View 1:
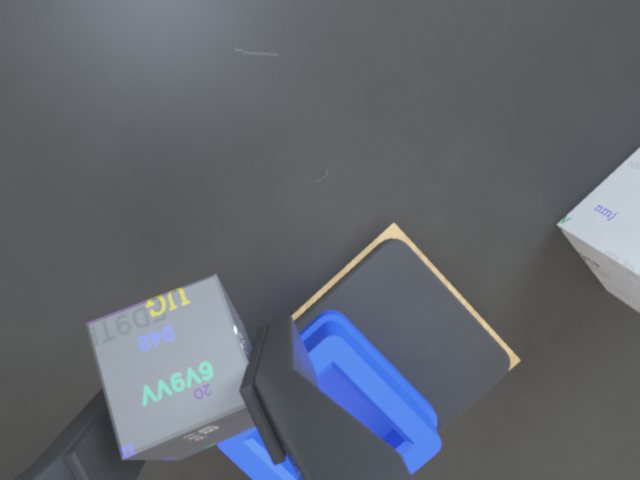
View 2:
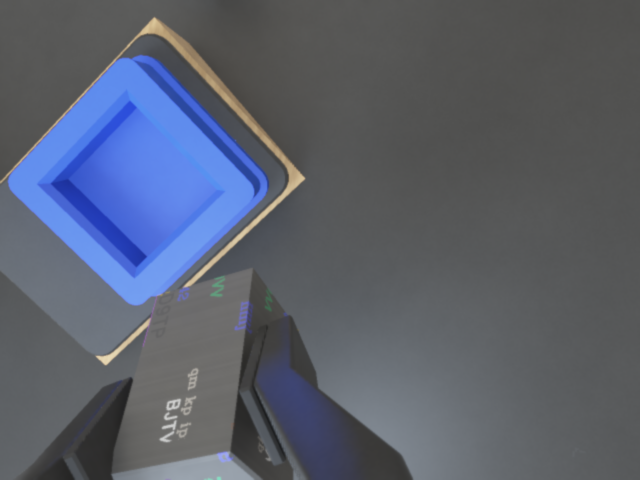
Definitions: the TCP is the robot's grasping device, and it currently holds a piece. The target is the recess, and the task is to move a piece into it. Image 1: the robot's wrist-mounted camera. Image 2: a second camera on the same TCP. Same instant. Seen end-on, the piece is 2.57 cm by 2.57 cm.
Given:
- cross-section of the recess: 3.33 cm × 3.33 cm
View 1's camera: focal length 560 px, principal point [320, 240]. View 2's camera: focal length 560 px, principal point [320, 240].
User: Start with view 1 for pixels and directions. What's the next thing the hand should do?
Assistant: Tilt the piece's tail end 4° right and 31° to the far side, pivoting on its tip. Roll it 21° counterclockwise, as seen from its tail end. Shift the piece 34 mm right and 24 mm to the far side. Then slide it straight in.
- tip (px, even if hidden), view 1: [212, 389]
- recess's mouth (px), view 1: [329, 442]
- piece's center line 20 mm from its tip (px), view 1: [197, 378]
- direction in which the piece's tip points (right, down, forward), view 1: [-0.01, 0.37, 0.93]
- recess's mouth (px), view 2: [130, 187]
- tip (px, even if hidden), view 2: [230, 311]
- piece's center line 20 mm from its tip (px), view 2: [220, 382]
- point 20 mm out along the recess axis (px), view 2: [101, 198]
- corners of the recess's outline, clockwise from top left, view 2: [127, 100], [215, 190], [134, 269], [46, 184]
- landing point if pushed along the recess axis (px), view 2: [244, 285]
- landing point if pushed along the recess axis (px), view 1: [224, 356]
